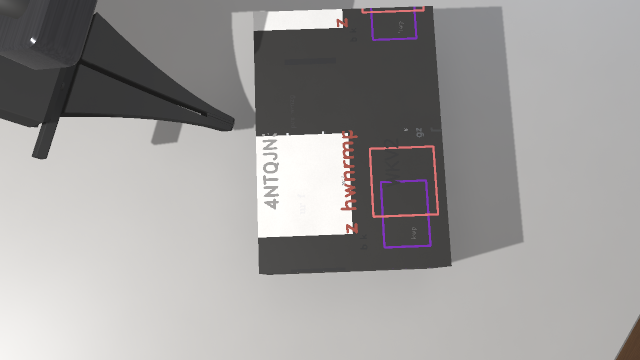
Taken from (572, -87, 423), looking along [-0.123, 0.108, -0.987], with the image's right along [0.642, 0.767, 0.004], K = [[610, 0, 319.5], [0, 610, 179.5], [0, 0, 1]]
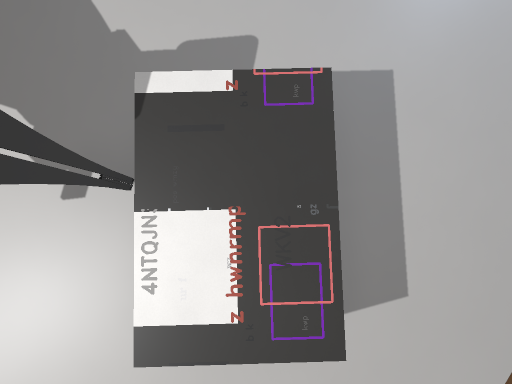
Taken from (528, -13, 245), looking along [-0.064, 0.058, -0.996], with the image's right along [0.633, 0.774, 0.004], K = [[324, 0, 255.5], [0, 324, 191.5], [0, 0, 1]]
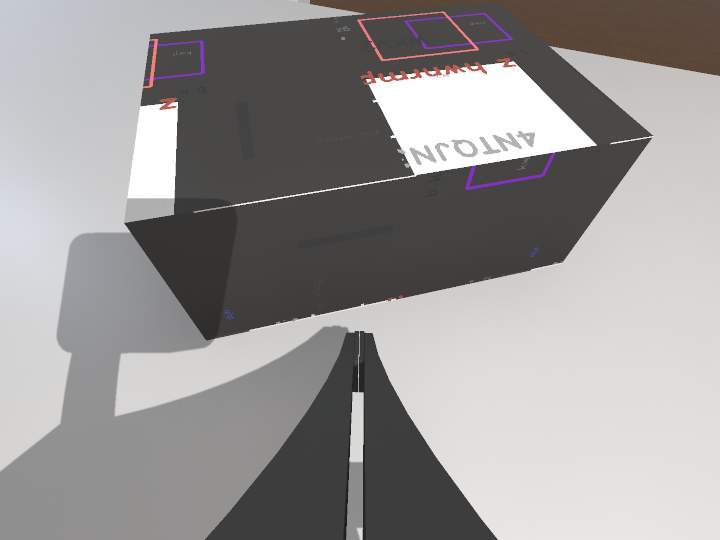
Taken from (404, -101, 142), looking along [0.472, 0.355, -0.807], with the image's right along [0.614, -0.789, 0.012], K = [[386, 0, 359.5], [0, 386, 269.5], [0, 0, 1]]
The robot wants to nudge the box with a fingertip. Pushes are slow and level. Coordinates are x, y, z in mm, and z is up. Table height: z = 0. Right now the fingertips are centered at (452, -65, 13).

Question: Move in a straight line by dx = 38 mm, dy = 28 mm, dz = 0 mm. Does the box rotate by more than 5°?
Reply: No
